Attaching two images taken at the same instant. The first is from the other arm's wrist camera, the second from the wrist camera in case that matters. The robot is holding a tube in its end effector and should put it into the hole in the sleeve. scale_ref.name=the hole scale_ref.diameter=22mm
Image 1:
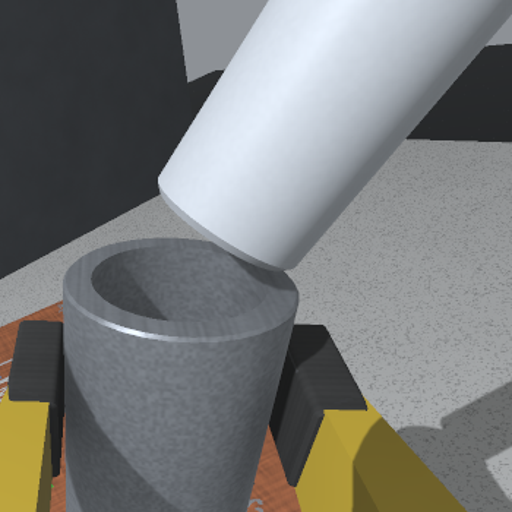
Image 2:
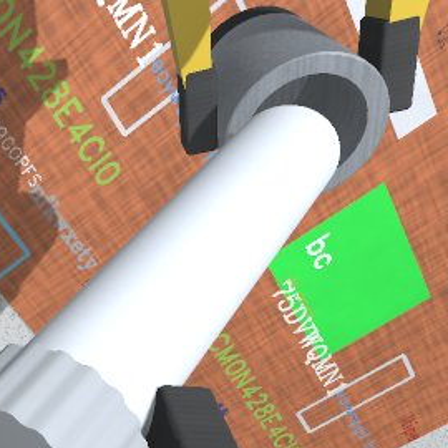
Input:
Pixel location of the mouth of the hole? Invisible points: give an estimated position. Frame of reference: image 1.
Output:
[176, 279]

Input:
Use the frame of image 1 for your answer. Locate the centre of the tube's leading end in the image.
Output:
[221, 226]

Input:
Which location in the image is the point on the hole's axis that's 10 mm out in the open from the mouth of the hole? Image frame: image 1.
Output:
[185, 202]

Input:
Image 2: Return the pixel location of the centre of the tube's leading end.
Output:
[283, 155]

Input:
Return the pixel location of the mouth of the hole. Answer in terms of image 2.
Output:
[303, 132]

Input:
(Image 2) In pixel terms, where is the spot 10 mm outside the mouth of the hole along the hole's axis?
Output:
[317, 149]

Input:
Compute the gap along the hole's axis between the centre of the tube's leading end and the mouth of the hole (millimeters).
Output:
7 mm

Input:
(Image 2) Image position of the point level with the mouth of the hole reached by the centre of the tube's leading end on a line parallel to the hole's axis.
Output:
[276, 144]

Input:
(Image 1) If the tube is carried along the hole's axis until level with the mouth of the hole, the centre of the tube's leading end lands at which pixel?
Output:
[214, 275]

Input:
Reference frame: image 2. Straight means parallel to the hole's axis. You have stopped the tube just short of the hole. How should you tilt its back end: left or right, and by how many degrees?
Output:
Right, 27°

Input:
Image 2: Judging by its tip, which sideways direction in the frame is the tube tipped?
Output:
Right

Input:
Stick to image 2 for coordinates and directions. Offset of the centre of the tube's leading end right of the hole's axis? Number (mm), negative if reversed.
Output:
-4

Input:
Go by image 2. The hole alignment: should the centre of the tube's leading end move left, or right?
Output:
right

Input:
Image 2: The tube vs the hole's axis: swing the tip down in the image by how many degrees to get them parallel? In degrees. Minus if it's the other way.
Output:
8

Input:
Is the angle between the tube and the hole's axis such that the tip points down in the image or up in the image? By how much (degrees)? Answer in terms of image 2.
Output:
up, 8°

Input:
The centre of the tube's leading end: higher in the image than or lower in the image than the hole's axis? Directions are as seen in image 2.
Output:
lower
